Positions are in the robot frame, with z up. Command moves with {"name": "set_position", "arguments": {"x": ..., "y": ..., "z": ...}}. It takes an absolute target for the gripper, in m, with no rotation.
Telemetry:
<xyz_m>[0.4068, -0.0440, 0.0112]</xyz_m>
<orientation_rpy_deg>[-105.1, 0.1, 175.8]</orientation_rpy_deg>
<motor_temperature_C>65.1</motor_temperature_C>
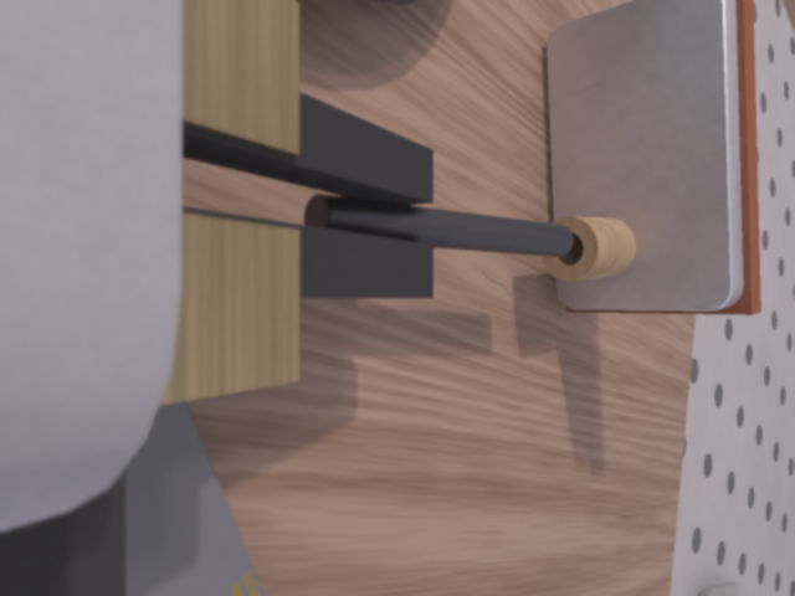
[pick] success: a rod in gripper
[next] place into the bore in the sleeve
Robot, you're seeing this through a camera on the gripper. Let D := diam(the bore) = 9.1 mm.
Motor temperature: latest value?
65.1 C
